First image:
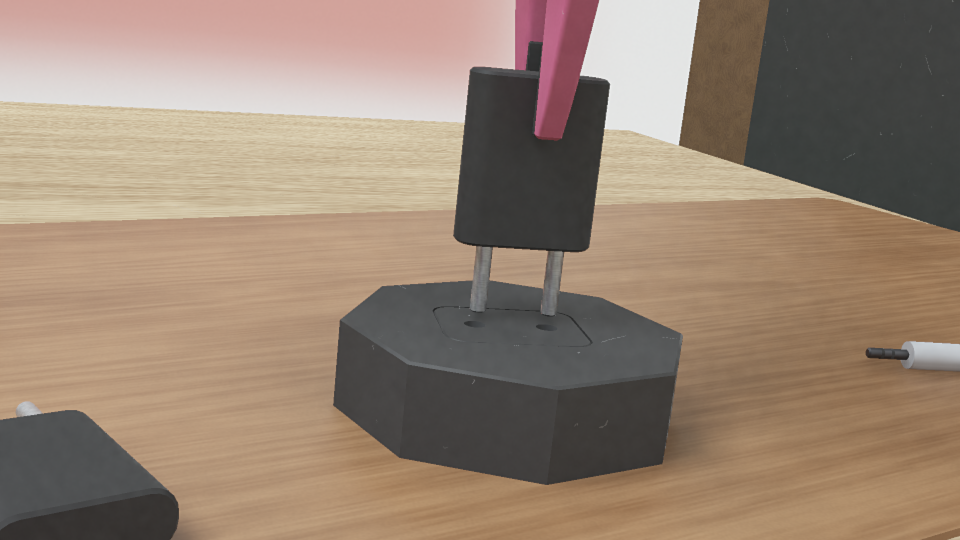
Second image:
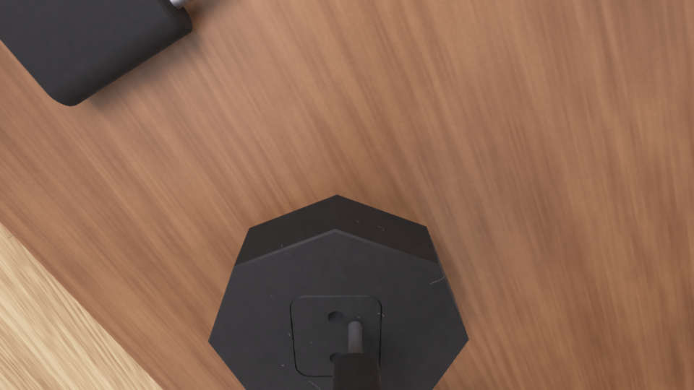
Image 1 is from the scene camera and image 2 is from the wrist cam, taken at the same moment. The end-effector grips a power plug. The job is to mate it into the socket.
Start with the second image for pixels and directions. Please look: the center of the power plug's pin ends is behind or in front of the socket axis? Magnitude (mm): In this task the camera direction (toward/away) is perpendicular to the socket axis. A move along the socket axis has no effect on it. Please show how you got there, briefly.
The second image: tip at (354, 345), socket at (336, 338)
The first image: tip at (513, 312), socket at (510, 325)
Let g be the gap along the axis, d the offset away from the second image's camera, and s the offset to the right in the second image
s ≈ 6.2 mm
In the second image it looks 2.2 mm out along the axis: 0.72 g + 0.7 d - 0.02 s = 2.2
In the first image it looks 0.2 mm across the axis (right is positive): 0.98 d - 0.22 s = 0.2
Solving: g = 1.7 mm, d = 1.6 mm
=> Behind, 1.6 mm
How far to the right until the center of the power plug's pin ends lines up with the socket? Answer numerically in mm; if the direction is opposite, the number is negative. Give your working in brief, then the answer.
Tip at (354, 345), socket at (336, 338)
Gap along the axis ≈ 1.7 mm
Pushed straight in, it lands at (354, 342)
Its miss has a component of 17.9 px to the right
Scale that way ≈ 2.88 px/mm
Offset = 17.9 / 2.88 = 6.2 mm
=> -6.2
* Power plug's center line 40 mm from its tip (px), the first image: (530, 162)
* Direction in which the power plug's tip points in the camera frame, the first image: [-0.10, 0.96, 0.24]
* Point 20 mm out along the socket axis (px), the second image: (335, 388)
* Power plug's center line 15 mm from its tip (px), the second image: (355, 383)
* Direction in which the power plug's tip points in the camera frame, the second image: [0.00, -0.45, 0.89]
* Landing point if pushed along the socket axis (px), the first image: (512, 319)
